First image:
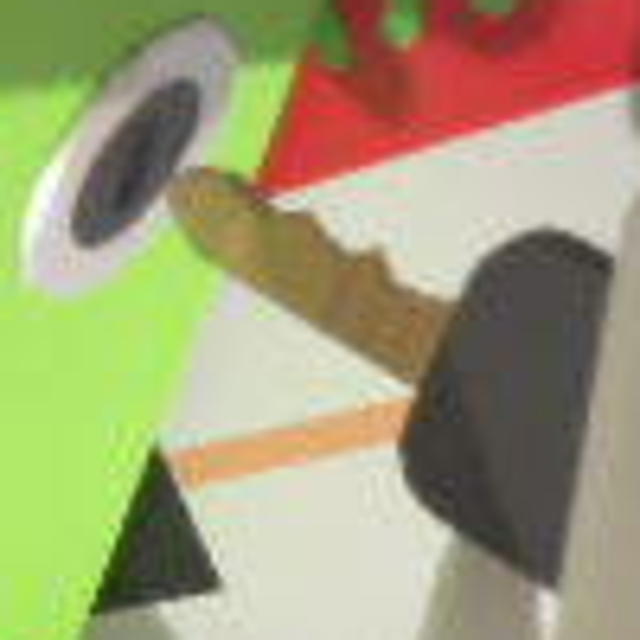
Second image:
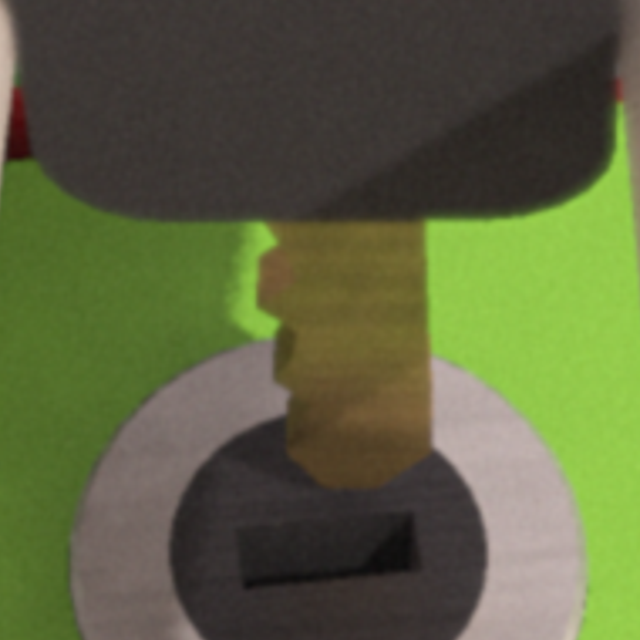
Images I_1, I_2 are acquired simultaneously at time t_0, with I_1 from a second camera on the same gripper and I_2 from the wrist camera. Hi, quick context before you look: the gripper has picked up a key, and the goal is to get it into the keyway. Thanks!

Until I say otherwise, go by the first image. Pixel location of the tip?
(180, 183)
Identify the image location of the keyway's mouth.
(137, 164)
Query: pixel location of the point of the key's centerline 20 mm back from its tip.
(443, 342)
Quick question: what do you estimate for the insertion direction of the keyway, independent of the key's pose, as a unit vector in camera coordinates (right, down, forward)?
[-0.82, -0.54, 0.21]
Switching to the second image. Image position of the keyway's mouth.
(328, 550)
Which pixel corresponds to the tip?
(351, 464)
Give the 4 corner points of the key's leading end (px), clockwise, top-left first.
(326, 440), (376, 439), (376, 489), (326, 489)
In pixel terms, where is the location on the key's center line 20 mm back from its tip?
(329, 186)
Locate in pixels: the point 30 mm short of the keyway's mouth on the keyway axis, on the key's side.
(340, 115)
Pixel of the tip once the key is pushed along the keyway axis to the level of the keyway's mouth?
(350, 489)
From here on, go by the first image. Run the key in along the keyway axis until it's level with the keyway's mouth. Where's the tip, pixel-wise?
(155, 166)
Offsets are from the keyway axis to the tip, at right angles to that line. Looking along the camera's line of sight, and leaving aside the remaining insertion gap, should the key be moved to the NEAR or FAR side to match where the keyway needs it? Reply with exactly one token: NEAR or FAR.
NEAR
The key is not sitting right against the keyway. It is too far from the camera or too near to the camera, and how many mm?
Too far from the camera, by 2.8 mm.
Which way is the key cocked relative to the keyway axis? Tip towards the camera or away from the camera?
Away
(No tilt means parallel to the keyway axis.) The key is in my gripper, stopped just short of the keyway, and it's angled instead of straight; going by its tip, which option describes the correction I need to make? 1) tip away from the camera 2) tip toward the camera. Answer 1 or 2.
2
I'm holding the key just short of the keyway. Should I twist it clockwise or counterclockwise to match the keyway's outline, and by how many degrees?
Counterclockwise, 8 degrees.
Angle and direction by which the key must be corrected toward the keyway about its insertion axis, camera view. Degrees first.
8° counterclockwise
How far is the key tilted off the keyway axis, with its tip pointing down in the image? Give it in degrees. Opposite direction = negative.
3
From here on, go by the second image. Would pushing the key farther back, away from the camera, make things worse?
Yes
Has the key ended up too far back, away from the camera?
Yes
